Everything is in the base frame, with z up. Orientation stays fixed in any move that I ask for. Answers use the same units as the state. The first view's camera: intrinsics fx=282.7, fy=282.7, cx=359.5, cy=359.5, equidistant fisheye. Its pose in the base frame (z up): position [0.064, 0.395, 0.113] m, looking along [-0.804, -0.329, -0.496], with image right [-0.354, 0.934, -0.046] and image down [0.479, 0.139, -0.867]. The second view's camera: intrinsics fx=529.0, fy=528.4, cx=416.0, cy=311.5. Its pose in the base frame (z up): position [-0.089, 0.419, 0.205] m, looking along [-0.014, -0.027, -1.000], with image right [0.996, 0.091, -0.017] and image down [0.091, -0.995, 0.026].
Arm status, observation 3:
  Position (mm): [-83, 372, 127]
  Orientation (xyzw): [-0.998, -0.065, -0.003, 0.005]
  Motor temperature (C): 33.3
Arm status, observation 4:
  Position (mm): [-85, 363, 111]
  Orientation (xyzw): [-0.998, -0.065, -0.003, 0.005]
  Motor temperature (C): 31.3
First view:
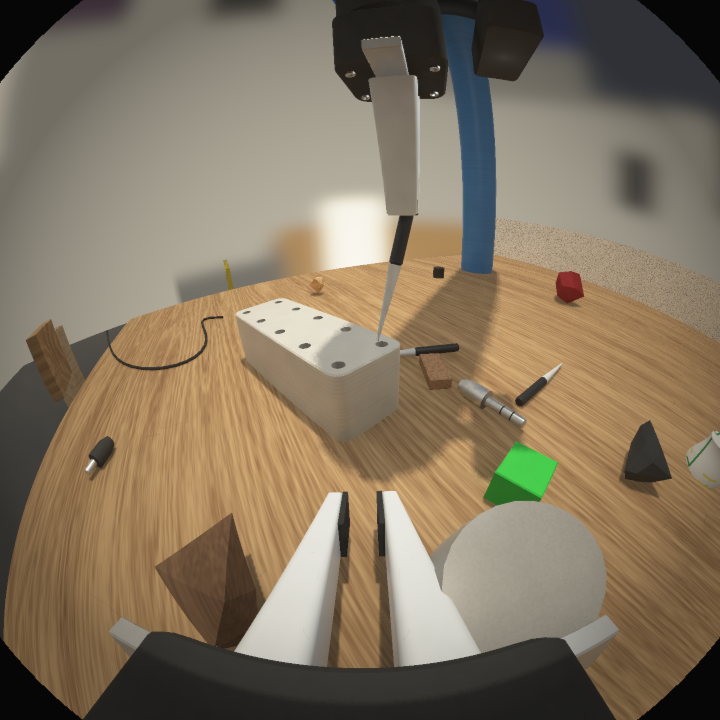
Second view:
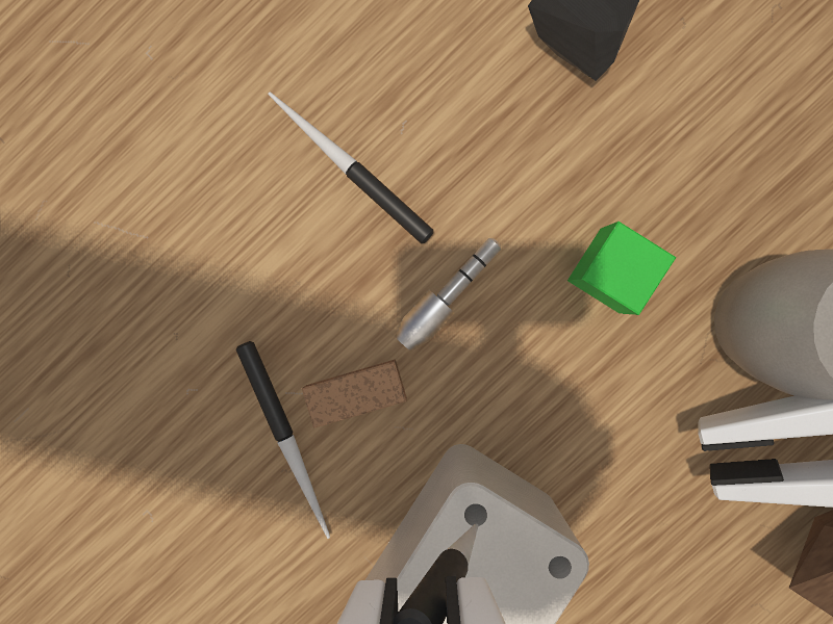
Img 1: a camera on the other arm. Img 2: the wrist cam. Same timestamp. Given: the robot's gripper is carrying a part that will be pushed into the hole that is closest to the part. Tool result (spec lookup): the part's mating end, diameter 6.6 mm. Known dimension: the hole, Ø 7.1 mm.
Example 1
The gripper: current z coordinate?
111

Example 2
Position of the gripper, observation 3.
[-83, 372, 127]

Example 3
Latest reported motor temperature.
31.3 C

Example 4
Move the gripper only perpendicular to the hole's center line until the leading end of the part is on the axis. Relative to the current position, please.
[0, 2, 0]

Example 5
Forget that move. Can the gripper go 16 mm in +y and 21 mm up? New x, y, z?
[-85, 379, 132]
